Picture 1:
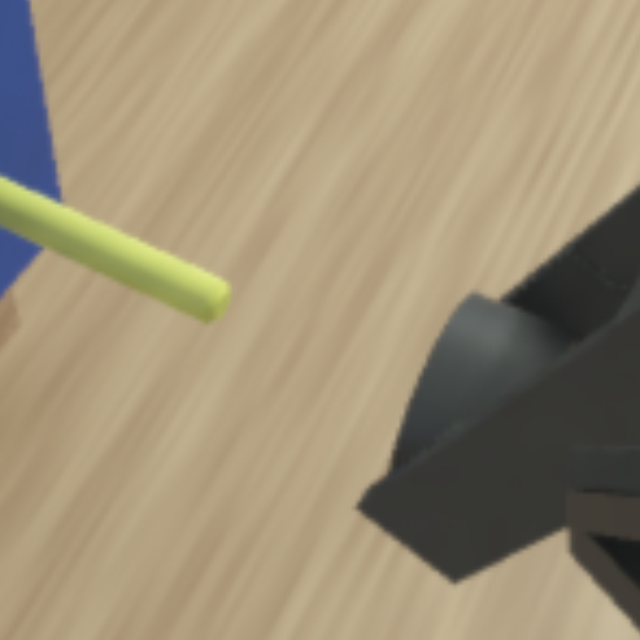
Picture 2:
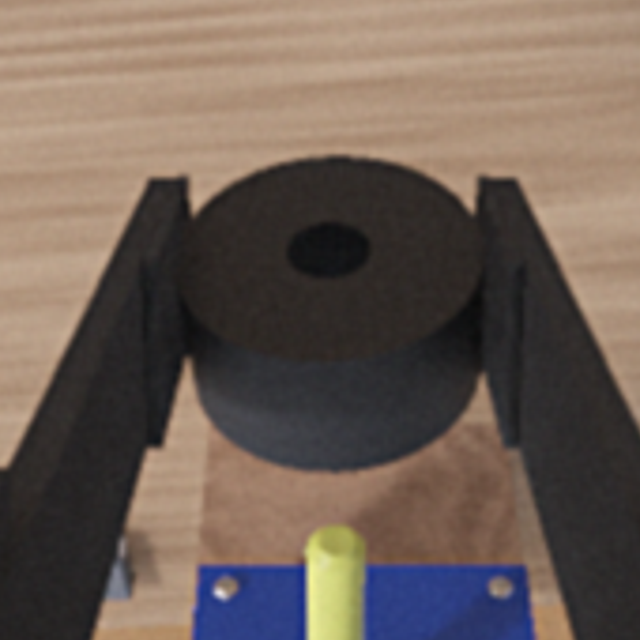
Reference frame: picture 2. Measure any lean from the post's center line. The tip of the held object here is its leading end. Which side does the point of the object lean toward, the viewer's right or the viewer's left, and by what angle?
The viewer's right, 3.0°
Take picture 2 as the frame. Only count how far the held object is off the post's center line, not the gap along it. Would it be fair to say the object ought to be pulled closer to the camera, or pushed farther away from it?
pushed
